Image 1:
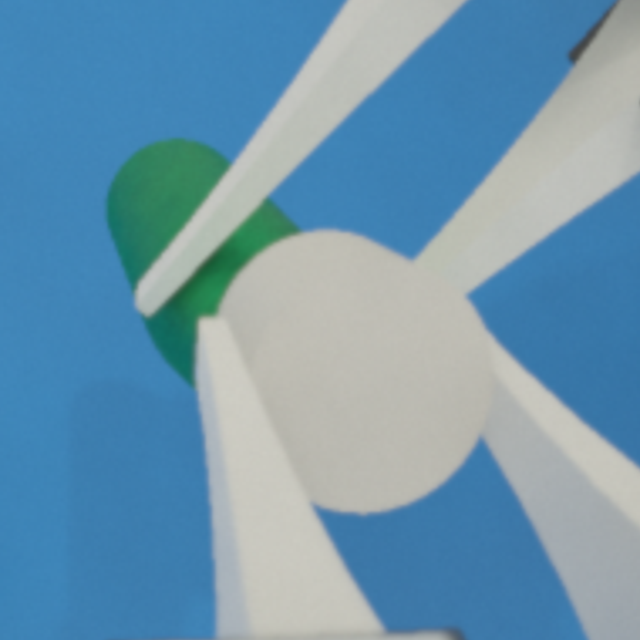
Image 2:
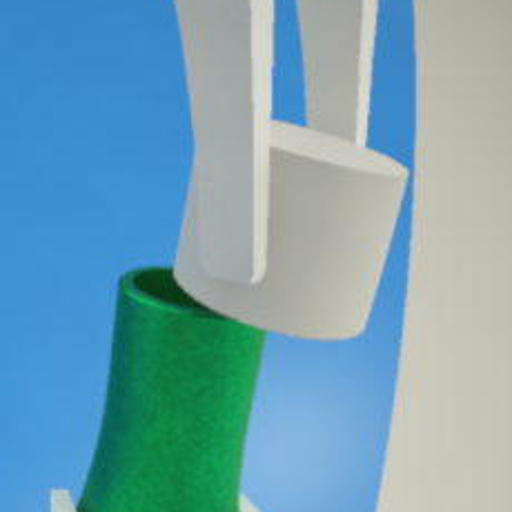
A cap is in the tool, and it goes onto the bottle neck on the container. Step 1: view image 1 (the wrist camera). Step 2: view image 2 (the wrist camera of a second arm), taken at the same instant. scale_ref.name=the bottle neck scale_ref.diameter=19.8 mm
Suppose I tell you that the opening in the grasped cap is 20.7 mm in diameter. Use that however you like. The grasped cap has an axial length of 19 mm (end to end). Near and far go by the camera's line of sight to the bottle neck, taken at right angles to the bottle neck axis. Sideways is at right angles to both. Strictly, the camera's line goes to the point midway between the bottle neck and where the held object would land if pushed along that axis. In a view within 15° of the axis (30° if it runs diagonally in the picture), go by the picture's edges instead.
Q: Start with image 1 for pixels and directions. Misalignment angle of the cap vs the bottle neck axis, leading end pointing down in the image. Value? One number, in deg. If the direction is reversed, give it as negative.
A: +5

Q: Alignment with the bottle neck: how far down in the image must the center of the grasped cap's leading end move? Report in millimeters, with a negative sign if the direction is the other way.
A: +10.1

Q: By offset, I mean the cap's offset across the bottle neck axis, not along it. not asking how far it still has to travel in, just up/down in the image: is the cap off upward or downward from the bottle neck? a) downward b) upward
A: b
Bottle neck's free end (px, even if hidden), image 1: x=315, y=422
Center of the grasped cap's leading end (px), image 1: x=321, y=342
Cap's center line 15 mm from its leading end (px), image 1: x=361, y=378
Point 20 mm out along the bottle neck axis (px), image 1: x=363, y=500
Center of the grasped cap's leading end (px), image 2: x=270, y=295
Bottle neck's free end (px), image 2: x=195, y=288
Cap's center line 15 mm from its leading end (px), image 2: x=298, y=175
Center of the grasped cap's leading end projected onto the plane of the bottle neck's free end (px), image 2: x=267, y=311
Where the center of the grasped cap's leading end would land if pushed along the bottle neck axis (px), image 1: x=317, y=336

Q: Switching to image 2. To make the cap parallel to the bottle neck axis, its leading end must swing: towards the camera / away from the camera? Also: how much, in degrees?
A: Towards, 3 degrees

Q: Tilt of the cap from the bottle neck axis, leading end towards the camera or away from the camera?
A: Away
